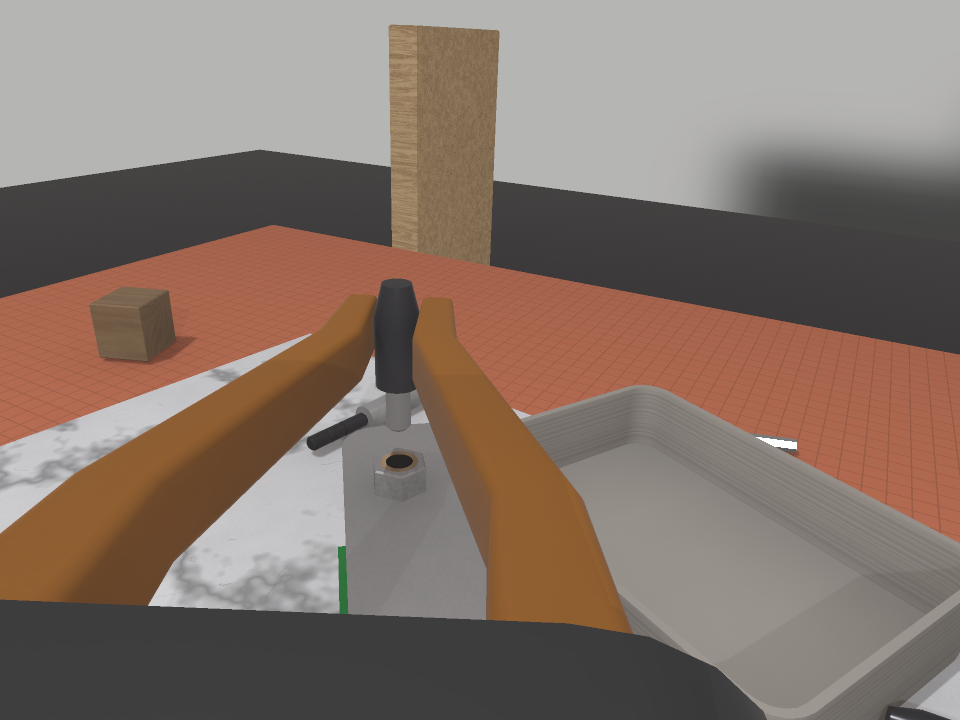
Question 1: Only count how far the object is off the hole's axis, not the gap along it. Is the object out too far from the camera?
Yes
